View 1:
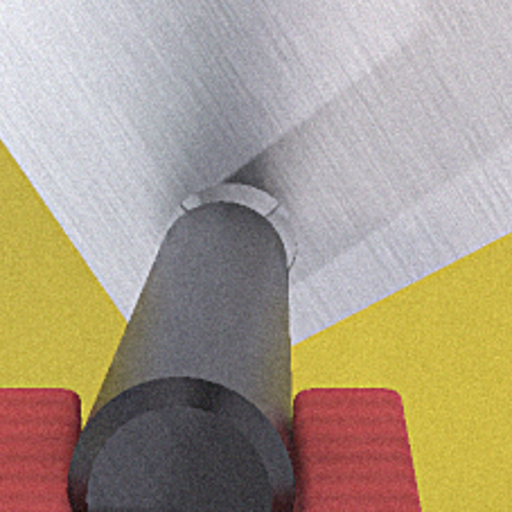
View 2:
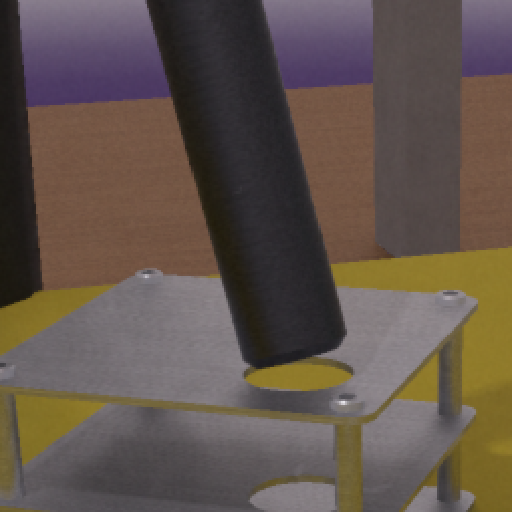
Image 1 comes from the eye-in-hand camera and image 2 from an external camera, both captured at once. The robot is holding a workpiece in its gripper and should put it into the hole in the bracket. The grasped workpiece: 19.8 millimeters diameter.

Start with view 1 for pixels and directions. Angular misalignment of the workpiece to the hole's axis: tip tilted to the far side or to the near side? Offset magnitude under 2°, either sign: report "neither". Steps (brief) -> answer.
If it were straight, the workpiece would be seen about 29° from end-on
It's seen about 11° from end-on
Its back end leans 29 - 11 = 18° to the near side, so its tip points to the far side
=> far side

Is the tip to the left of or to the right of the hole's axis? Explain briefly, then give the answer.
Tip at (223, 264), hole at (230, 244)
Gap along the axis ≈ 3.7 mm
Pushed straight in, it lands at (223, 252)
Its miss has a component of 7.8 px left
Scale that way ≈ 6.47 px/mm
Offset = 7.8 / 6.47 = 1.2 mm
=> left

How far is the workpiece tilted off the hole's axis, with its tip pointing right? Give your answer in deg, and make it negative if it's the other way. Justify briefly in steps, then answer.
Tip at (223, 264)
50 mm back along its center line: (208, 344)
If it were straight, that would be at (224, 470)
The difference has a component of 14.6 px left
At about 8.3 px/mm, that's 14.6 / 8.3 = 1.8 mm
Its back end leans asin(1.8 / 50) = 2° that way, so its tip points right
=> 2

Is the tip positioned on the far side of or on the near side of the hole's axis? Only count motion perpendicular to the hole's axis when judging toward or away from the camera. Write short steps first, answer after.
View 1: tip at (223, 264), hole at (230, 244)
View 2: tip at (297, 357), hole at (298, 373)
Let g be the gap along the axis, d the offset away from view 1's camera, and s the offset to the right in view 1
s ≈ -1.2 mm
In view 1 it looks 3.0 mm out along the axis: 0.47 g + 0.88 d = 3.0
In view 2 it looks 2.9 mm out along the axis: 0.95 g - 0.24 d + 0.2 s = 2.9
Solving: g = 3.7 mm, d = 1.4 mm
=> far side
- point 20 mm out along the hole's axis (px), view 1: (231, 312)
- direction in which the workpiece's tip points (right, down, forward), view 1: [0.06, 0.04, 1.00]
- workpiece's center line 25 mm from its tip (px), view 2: (261, 221)
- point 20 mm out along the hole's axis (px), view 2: (295, 266)
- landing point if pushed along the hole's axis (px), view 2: (298, 376)

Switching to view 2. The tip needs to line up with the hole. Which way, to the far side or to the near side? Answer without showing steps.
far side
